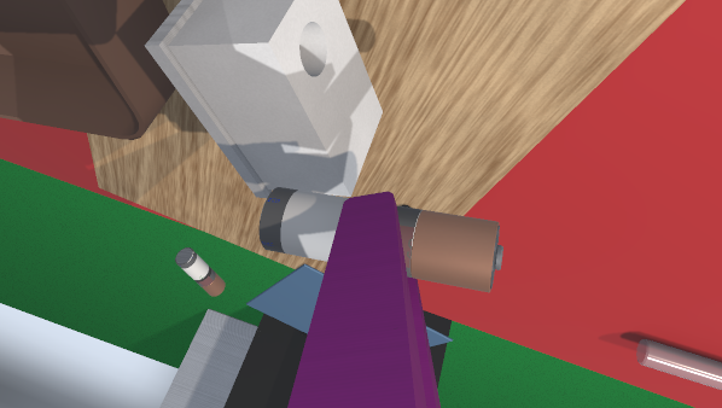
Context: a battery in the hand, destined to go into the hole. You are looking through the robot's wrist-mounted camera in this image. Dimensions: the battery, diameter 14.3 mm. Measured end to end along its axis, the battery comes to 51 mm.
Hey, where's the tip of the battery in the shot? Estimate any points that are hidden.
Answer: [272, 218]

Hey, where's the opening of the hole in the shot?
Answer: [313, 49]

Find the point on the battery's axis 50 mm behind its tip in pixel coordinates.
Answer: [495, 257]

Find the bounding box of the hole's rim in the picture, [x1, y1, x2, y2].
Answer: [299, 21, 326, 76]

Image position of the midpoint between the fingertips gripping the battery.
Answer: [380, 226]

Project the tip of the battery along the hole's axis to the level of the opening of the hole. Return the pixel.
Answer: [258, 216]

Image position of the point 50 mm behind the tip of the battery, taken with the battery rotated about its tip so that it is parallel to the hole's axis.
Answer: [492, 242]

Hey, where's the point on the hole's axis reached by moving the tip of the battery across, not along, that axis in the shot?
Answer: [326, 49]

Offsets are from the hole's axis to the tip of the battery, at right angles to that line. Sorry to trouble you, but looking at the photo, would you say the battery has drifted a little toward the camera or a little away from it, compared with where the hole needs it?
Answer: toward

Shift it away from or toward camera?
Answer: Away

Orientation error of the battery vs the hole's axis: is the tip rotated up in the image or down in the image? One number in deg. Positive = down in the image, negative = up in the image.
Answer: -5

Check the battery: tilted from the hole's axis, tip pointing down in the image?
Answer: No

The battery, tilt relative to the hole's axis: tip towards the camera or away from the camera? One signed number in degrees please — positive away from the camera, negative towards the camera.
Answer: -8

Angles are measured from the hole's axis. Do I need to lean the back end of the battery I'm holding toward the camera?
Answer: Yes.

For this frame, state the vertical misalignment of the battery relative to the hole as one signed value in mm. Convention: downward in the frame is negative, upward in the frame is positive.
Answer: -42 mm

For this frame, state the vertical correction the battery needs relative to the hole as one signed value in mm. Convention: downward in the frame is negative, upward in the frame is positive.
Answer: +42 mm
